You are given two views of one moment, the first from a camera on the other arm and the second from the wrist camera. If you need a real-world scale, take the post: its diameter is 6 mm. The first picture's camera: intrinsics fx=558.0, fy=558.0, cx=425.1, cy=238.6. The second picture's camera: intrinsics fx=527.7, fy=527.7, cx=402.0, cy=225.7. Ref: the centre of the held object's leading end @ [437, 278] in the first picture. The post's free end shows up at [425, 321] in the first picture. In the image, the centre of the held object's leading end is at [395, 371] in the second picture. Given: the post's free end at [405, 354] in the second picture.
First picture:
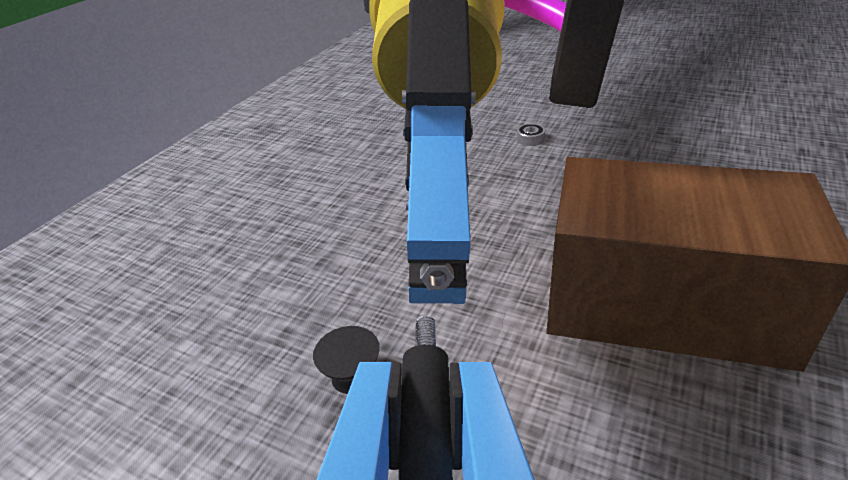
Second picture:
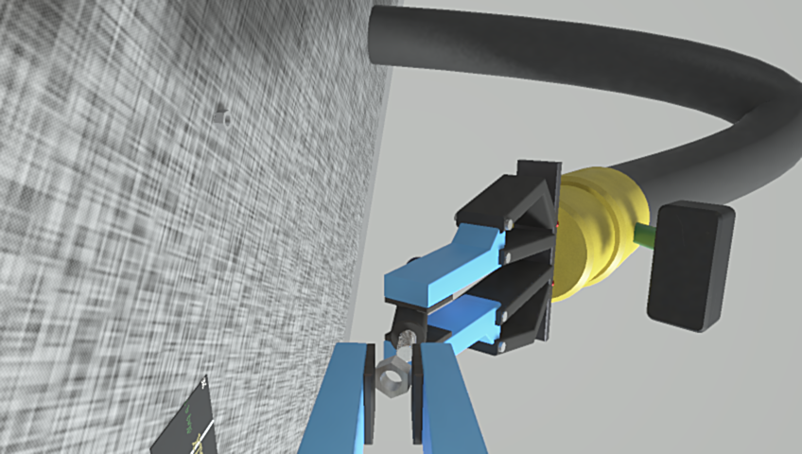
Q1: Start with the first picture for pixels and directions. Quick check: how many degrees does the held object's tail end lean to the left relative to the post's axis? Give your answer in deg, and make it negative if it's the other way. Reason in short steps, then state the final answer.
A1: Leading end at [437, 278]
10 mm back along its center line: [436, 261]
If it were straight, that would be at [436, 256]
The difference has a component of 0.8 px to the left
At about 2.96 px/mm, that's 0.8 / 2.96 = 0.3 mm
Its tail end leans asin(0.3 / 10) = 2° that way, so its leading end points to the right
Answer: 2

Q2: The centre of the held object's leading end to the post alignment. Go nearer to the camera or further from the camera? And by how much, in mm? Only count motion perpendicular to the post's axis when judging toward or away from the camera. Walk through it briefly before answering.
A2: The first picture: leading end at [437, 278], post at [425, 321]
The second picture: leading end at [395, 371], post at [405, 354]
Let g be the gap along the axis, d the offset away from the first picture's camera, and s the offset to the right in the first picture
s ≈ 3.8 mm
In the first picture it looks 13.9 mm out along the axis: 0.78 g - 0.63 d + 0.01 s = 13.9
In the second picture it looks -1.9 mm across the axis (right is positive): -0.99 d - 0.11 s = -1.9
Solving: g = 19.0 mm, d = 1.5 mm
Answer: 1.5 mm nearer

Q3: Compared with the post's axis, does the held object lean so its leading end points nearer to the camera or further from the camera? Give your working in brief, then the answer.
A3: Leading end at [437, 278]
10 mm back along its center line: [436, 261]
If it were straight, that would be at [436, 256]
The difference has a component of 4.0 px further from the camera
At about 2.11 px/mm, that's 4.0 / 2.11 = 1.9 mm
Its tail end leans asin(1.9 / 10) = 11° that way, so its leading end points nearer to the camera
Answer: nearer
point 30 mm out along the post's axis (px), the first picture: [425, 251]
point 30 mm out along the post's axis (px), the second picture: [397, 404]
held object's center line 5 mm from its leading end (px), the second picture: [391, 380]
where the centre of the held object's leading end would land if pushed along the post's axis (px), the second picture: [401, 343]
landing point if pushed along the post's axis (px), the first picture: [438, 325]

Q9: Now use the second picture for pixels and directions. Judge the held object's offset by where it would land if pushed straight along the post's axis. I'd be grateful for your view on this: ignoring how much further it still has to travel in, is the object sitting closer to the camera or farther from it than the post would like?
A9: closer

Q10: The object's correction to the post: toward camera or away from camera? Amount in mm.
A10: Away from camera, 3.6 mm.
